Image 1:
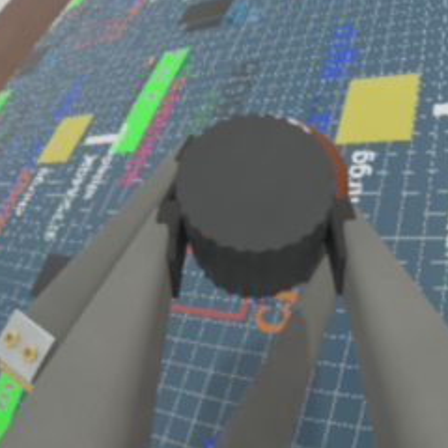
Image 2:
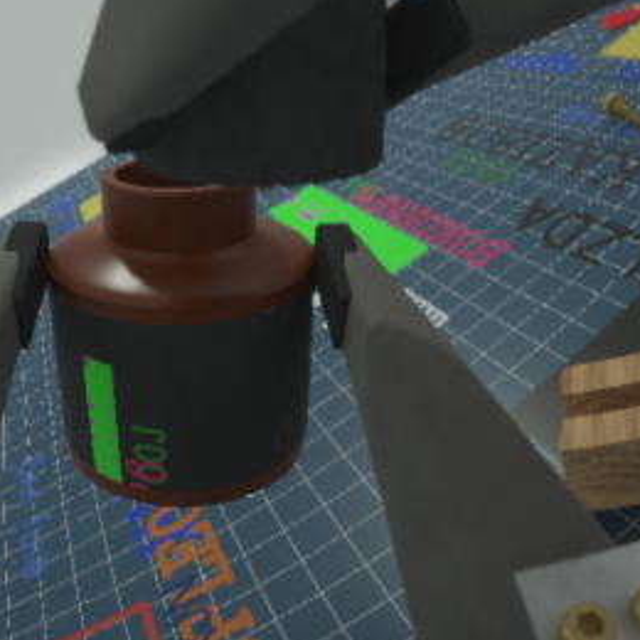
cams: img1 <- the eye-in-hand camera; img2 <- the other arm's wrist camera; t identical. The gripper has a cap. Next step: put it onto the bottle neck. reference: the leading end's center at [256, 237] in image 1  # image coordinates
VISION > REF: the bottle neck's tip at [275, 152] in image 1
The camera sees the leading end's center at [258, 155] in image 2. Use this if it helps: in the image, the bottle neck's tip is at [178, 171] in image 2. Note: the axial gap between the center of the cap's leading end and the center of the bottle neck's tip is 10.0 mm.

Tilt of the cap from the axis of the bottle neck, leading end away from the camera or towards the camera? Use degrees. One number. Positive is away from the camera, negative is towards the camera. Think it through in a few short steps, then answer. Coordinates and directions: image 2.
If it were straight, the cap would be seen about 77° from end-on
It's seen about 78° from end-on
Its tail end leans 78 - 77 = 1° away from the camera, so its leading end points towards the camera
Final answer: -1
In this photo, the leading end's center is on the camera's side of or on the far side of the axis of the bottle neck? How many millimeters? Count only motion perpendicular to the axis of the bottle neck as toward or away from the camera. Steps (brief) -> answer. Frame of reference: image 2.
Image 2: leading end at [258, 155], bottle neck at [178, 171]
Image 1: leading end at [256, 237], bottle neck at [275, 152]
Let g be the gap along the axis, d the offset away from image 2's camera, and s the offset to the right in image 2
s ≈ 12.8 mm
In image 2 it looks 1.9 mm out along the axis: 0.97 g + 0.24 d - 0.01 s = 1.9
In image 1 it looks -22.3 mm out along the axis: 0.55 g + 0.73 d - 0.4 s = -22.3
Solving: g = 9.7 mm, d = -30.9 mm
Final answer: 30.9 mm to the camera's side
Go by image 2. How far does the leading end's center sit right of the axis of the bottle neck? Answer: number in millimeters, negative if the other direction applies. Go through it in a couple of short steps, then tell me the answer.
Leading end at [258, 155], bottle neck at [178, 171]
Gap along the axis ≈ 10.0 mm
Pushed straight on, it lands at [258, 223]
Its miss has a component of 78.2 px right
Scale that way ≈ 6.13 px/mm
Offset = 78.2 / 6.13 = 12.8 mm
Final answer: +12.8
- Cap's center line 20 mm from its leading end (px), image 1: [255, 200]
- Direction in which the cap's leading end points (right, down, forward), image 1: [-0.04, 0.55, 0.83]
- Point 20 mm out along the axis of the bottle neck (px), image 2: [175, 63]
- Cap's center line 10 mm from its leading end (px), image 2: [258, 82]
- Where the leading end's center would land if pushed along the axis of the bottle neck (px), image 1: [256, 251]
